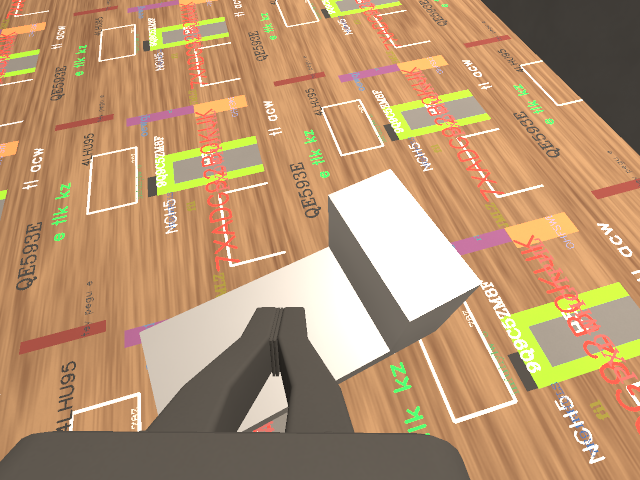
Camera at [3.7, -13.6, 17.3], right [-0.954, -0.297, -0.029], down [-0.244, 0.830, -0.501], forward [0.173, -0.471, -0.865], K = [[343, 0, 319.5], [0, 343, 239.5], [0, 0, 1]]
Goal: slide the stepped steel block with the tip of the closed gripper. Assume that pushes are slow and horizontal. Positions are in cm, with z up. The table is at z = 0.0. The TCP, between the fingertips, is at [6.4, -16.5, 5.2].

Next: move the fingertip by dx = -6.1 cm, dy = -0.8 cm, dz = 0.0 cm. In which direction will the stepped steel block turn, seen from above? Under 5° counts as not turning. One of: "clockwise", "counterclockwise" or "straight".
straight
